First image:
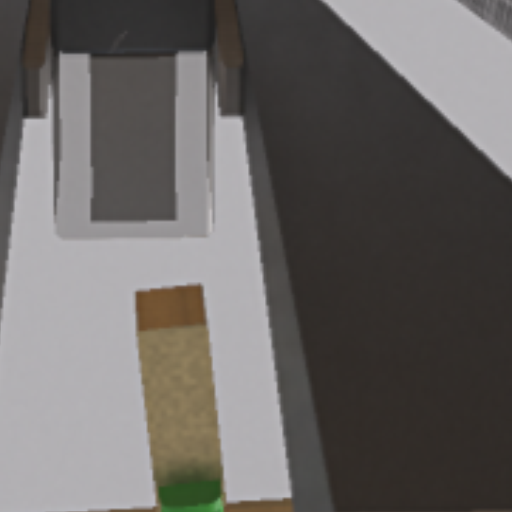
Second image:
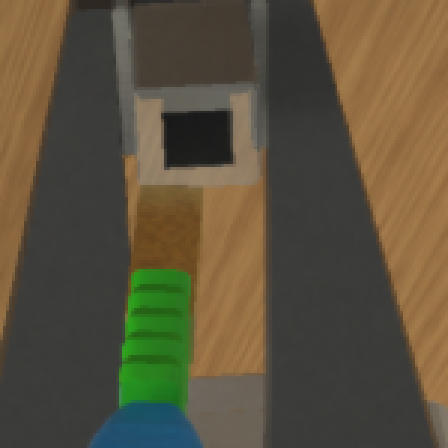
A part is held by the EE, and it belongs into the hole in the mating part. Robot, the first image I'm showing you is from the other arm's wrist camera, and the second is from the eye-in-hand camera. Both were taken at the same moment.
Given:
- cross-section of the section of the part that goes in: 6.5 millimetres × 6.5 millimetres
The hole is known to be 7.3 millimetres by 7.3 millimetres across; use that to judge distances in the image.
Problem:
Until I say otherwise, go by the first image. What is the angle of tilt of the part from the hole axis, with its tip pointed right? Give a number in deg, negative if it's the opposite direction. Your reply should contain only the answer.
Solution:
-6
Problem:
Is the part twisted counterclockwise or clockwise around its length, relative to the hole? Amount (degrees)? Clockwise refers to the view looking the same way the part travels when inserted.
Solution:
2 degrees clockwise
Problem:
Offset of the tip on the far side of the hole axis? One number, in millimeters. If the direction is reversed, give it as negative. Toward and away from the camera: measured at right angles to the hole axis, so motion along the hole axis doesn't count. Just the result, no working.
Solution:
-1
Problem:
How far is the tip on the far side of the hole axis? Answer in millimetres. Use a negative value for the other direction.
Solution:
-1
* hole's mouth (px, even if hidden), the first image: [133, 197]
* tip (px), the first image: [169, 306]
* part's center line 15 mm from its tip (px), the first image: [185, 446]
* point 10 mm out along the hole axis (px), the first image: [134, 293]
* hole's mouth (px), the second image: [198, 139]
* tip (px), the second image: [172, 208]
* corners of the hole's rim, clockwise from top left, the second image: [163, 113], [231, 109], [232, 164], [165, 168]
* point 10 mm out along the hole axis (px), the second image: [202, 196]
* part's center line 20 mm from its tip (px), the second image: [159, 343]
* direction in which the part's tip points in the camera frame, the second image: [0.09, -0.68, 0.73]
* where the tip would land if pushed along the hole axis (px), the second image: [168, 146]
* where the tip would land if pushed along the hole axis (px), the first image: [170, 200]
